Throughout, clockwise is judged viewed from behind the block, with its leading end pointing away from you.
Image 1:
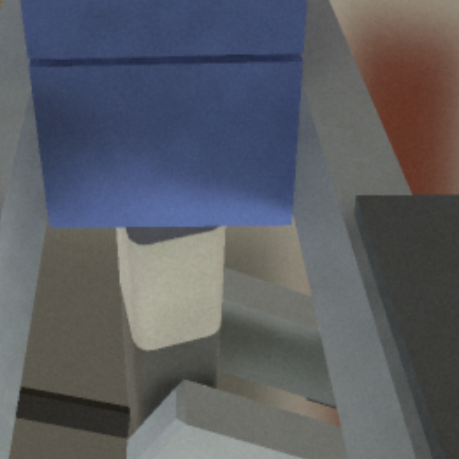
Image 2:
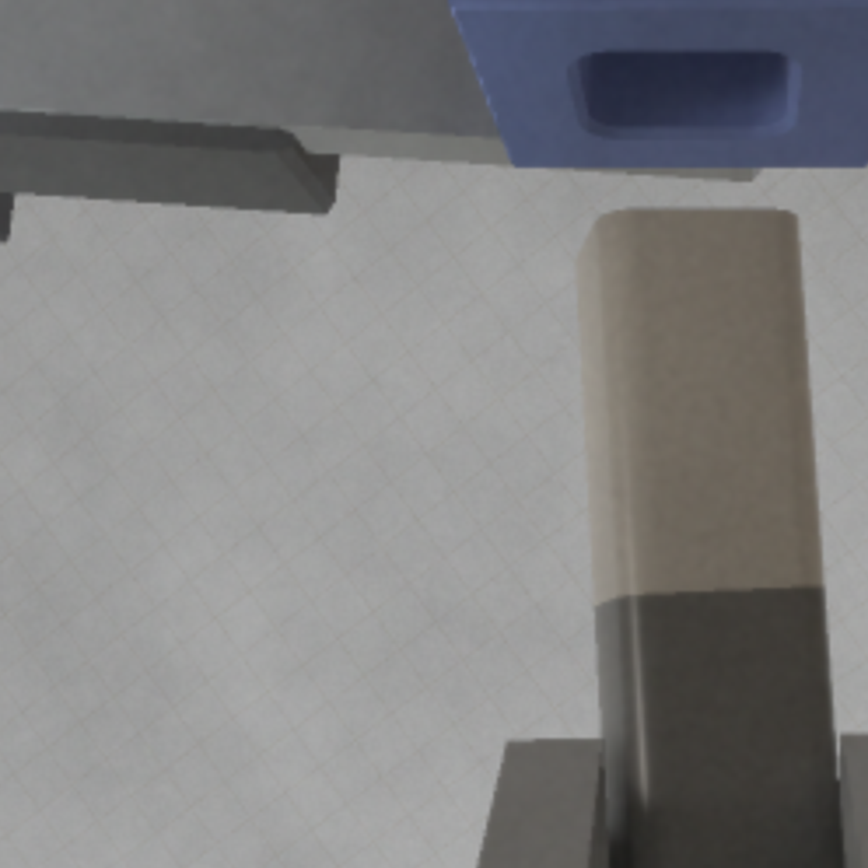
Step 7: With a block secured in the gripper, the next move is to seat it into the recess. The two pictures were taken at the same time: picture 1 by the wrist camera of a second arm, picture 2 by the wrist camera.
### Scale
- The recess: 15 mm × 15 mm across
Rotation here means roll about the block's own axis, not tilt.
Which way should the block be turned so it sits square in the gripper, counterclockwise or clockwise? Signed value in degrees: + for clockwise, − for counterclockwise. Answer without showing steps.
-14
